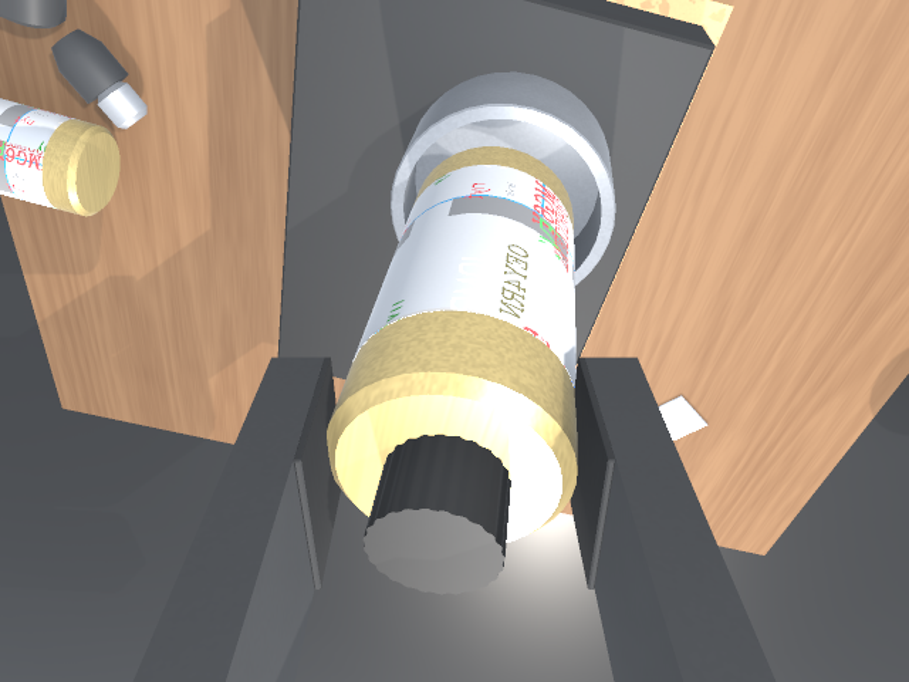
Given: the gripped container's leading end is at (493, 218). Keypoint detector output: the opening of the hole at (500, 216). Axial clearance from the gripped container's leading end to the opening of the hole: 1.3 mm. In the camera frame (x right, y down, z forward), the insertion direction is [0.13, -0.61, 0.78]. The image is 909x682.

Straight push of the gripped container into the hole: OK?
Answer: Yes. It's lined up and straight, so slide it straight in.
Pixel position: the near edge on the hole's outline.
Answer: (517, 120)
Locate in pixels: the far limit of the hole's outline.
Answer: (486, 297)
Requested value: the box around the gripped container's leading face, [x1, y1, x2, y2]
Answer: [424, 152, 563, 277]
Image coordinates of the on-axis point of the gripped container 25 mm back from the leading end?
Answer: (482, 278)
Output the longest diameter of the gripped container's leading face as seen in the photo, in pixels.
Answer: 139
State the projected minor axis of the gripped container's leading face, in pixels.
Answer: 125
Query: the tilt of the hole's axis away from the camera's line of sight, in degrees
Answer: 27.6
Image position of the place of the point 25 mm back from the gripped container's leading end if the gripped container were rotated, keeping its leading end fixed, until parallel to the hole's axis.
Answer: (482, 278)
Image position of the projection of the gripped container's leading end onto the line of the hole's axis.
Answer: (500, 219)
